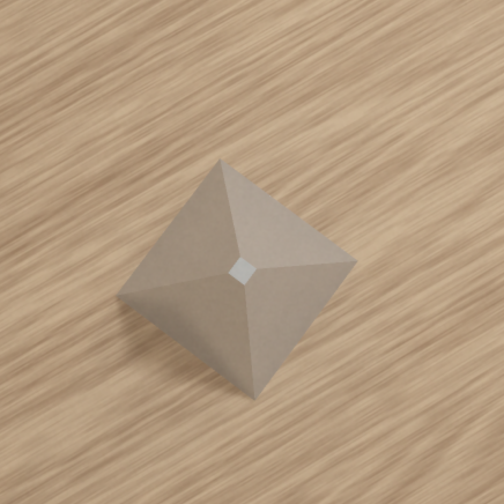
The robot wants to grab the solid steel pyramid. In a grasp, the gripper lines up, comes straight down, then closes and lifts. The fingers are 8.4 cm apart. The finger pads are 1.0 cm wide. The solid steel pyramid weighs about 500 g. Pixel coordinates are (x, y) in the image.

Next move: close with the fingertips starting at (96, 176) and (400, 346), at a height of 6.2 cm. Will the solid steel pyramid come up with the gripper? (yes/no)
no
